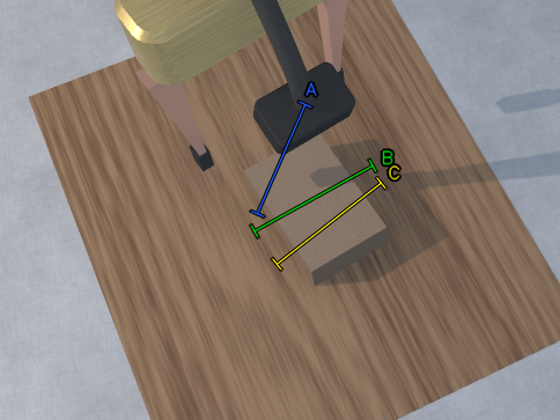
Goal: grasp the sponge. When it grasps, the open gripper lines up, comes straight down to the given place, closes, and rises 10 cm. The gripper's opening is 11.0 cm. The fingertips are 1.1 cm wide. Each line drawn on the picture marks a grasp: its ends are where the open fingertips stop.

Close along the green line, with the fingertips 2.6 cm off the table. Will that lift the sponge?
Yes
